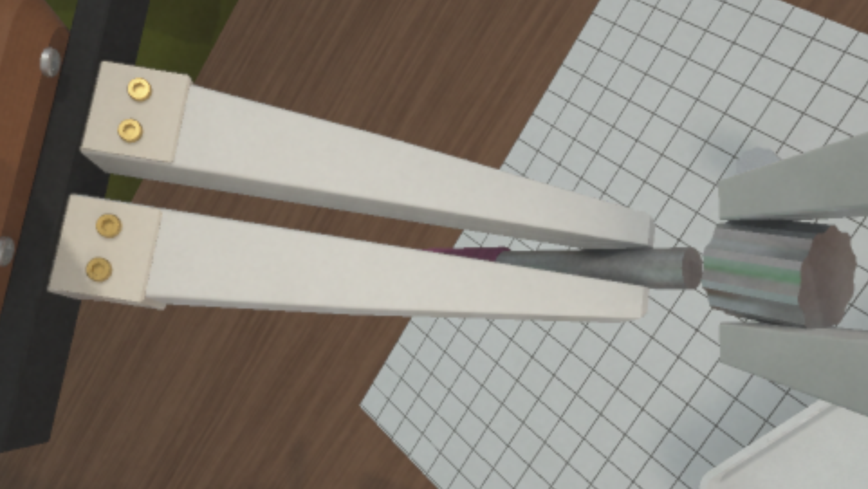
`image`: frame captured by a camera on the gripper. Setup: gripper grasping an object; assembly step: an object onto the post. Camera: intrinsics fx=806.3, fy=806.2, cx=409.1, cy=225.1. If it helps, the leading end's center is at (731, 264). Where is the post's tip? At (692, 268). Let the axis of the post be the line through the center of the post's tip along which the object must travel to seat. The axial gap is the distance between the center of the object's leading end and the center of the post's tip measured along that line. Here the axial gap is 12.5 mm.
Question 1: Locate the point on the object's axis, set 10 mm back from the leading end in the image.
(789, 274)
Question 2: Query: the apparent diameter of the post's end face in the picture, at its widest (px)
43
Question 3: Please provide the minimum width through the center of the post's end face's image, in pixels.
21
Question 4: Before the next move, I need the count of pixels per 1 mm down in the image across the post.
5.4
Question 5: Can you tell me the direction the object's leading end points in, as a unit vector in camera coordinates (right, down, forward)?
[-0.57, -0.10, 0.82]
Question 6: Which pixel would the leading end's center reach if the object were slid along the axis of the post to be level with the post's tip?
(662, 264)
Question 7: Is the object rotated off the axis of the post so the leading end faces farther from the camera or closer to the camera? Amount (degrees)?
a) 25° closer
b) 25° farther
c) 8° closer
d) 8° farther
d
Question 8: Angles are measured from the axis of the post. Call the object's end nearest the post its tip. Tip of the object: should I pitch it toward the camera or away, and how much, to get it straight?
Toward, 8°
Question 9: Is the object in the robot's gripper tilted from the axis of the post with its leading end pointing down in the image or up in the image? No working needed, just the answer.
up
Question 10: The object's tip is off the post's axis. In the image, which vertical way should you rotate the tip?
Down
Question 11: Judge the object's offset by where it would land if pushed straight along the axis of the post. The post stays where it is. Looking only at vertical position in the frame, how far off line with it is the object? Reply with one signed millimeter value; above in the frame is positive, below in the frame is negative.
+0.6 mm
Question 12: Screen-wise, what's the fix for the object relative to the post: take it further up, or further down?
Take it further down on the screen.
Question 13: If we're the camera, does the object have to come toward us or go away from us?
away from us
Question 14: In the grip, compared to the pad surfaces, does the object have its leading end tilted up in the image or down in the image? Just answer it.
up
